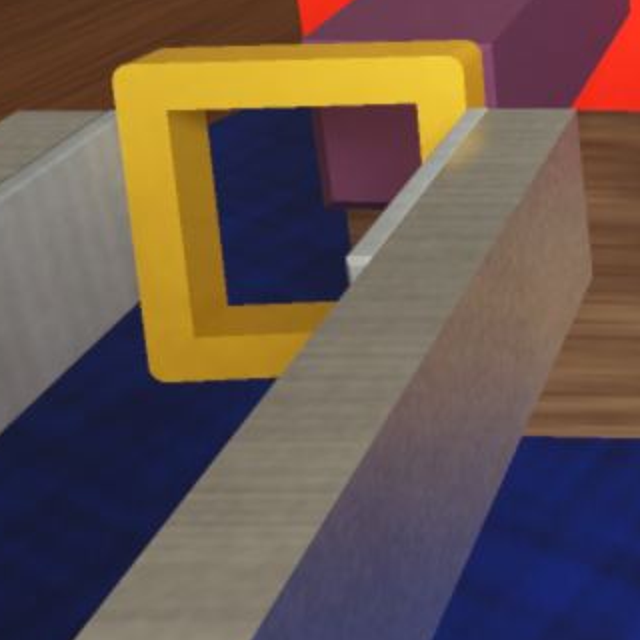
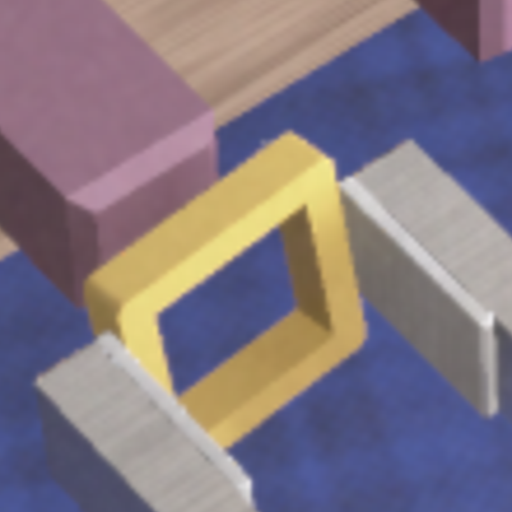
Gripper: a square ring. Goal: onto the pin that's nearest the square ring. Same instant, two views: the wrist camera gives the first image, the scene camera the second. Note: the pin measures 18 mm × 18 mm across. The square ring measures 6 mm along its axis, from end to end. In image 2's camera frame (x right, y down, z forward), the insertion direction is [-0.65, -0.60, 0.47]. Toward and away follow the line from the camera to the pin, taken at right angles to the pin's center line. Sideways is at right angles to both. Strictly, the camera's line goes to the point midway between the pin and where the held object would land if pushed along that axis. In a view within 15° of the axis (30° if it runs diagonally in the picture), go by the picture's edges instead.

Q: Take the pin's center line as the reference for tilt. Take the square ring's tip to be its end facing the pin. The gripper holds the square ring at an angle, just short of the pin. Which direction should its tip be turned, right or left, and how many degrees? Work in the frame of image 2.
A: Right, 7 degrees

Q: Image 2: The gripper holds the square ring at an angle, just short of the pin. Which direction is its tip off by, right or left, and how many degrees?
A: Left, 7 degrees

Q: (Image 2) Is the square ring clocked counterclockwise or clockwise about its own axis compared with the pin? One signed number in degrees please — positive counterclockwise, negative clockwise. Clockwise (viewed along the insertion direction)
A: 2

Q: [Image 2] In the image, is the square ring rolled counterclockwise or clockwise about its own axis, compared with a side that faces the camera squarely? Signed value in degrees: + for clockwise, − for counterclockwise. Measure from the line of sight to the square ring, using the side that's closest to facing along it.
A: 26

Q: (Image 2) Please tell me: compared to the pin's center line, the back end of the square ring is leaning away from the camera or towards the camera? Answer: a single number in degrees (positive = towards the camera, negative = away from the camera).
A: 6
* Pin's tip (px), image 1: [397, 137]
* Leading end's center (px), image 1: [332, 196]
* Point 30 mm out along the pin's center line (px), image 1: [226, 327]
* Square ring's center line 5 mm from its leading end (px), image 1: [308, 218]
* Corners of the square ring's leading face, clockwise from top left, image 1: [150, 47], [481, 38], [503, 335], [186, 349]
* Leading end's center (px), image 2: [208, 297]
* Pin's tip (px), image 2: [156, 222]
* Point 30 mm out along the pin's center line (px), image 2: [342, 411]
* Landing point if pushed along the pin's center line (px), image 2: [145, 232]
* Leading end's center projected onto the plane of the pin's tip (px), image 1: [382, 141]
